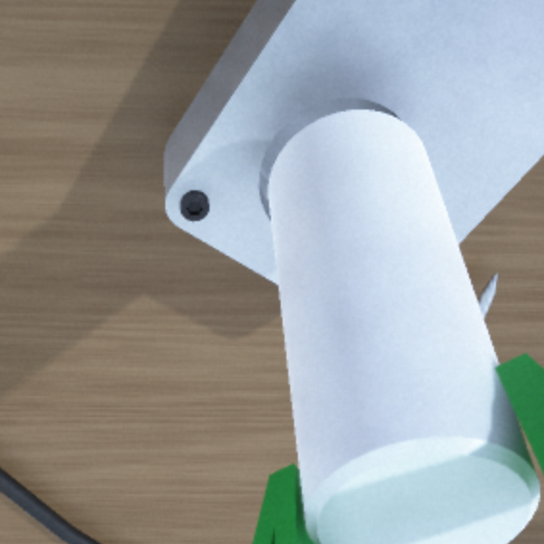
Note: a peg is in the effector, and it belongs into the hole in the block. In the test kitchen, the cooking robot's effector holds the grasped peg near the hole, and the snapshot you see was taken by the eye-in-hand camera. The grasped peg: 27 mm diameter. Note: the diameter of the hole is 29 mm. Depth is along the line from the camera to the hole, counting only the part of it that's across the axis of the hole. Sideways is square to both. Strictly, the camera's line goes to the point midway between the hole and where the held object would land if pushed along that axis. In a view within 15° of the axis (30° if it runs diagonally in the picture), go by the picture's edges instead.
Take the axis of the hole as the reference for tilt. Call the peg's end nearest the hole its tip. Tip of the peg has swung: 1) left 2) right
2
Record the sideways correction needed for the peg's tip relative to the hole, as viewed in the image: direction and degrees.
Left, 4°
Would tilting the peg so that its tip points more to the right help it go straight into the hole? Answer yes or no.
no
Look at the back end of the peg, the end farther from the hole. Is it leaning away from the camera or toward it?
Away
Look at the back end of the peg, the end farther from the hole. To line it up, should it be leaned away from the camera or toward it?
Toward it
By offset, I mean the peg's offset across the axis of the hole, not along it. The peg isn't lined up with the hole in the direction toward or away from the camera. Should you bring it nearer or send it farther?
Farther
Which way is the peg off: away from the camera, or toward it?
toward
